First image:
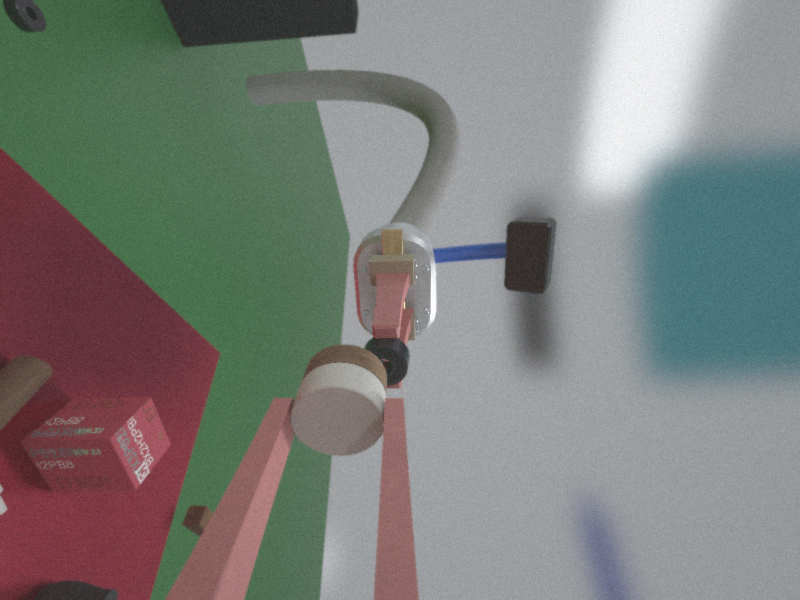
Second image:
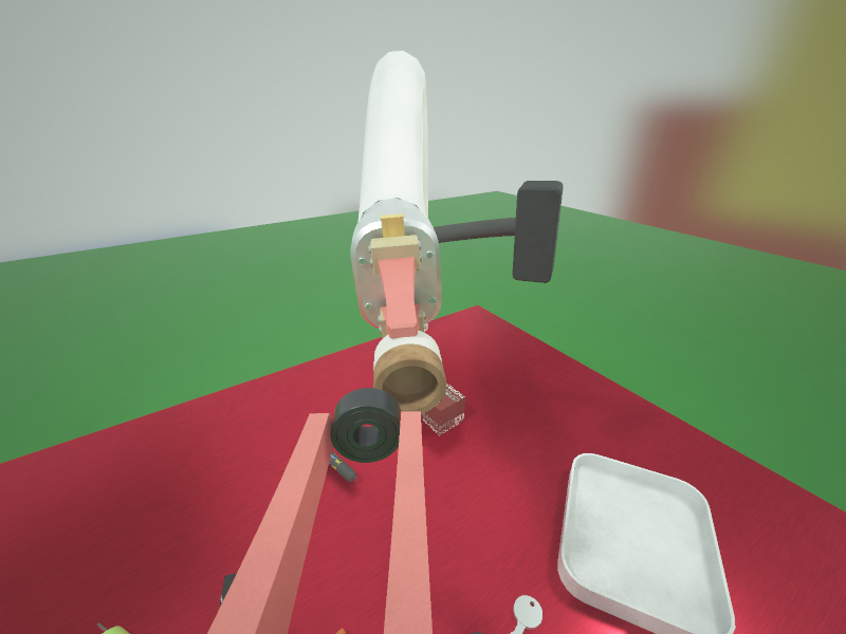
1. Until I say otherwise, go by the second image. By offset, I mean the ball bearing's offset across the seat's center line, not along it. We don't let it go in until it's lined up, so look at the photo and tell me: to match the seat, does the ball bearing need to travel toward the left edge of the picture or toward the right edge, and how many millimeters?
Toward the right edge, 16.7 mm
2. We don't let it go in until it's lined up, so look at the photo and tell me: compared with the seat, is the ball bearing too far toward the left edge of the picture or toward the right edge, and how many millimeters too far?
Toward the left edge, 16.7 mm
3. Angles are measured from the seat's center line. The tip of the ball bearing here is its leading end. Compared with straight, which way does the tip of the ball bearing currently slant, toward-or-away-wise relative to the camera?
Away from the camera
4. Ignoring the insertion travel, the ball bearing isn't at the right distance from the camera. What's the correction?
Move it farther from the camera.
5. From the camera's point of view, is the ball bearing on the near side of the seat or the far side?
The near side.
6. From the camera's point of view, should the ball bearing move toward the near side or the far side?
Toward the far side.
